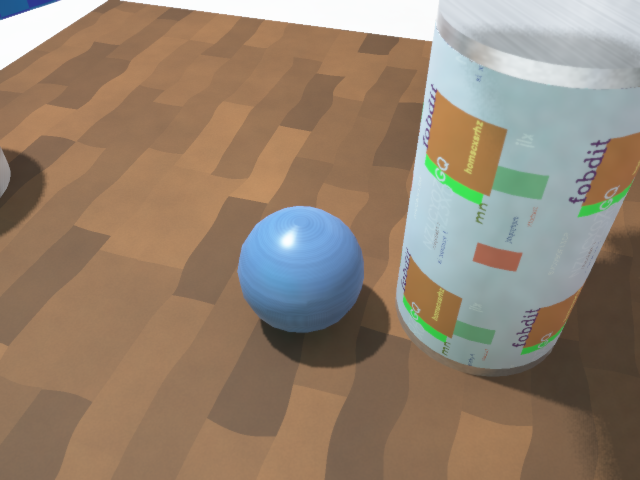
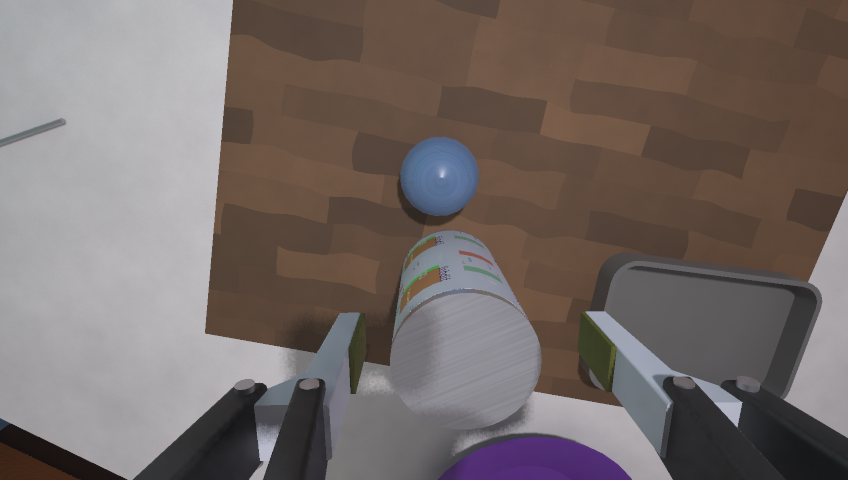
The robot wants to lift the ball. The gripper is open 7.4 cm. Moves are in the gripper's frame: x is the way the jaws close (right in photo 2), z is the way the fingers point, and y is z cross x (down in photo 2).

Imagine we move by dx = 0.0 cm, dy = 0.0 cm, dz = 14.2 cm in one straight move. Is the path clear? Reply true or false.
false

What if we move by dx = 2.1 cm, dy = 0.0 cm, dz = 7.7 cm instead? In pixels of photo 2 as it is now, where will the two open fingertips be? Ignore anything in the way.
(424, 265) and (566, 265)

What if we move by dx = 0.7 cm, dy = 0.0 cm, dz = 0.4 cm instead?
(385, 327) and (592, 326)

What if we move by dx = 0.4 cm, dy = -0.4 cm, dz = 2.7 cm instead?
(384, 292) and (567, 291)

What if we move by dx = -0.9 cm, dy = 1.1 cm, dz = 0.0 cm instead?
(340, 361) and (549, 360)
